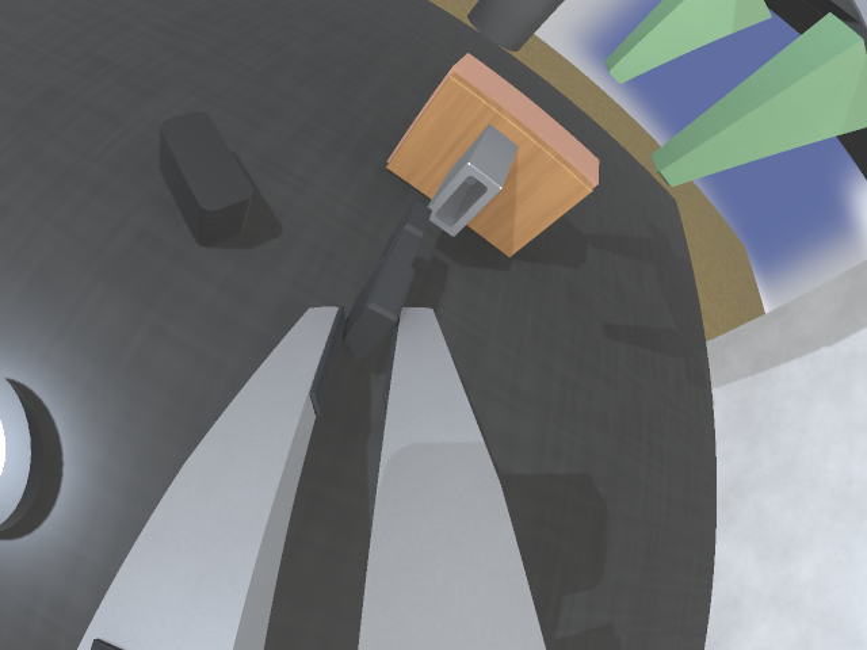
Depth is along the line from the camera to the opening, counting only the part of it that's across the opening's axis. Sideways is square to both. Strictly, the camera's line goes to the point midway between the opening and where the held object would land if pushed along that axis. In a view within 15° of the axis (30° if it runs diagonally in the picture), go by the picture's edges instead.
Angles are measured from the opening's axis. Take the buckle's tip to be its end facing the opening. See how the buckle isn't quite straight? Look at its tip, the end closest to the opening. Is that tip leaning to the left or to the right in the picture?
Left
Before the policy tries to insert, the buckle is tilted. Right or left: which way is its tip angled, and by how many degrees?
Left, 5 degrees
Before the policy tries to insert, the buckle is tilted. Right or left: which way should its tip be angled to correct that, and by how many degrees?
Right, 5 degrees
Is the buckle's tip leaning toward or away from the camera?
It's leaning away from the camera.
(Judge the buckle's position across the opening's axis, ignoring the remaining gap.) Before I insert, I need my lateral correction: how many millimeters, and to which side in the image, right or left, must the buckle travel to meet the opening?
11 mm, right
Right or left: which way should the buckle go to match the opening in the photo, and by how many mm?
Right, 11 mm
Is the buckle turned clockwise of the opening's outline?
No.
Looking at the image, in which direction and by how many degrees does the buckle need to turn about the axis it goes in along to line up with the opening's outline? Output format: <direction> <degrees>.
clockwise 2
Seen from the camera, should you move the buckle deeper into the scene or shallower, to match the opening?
Shallower
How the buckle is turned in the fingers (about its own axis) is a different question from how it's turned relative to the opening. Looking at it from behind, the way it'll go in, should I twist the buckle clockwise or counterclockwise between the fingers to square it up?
counterclockwise
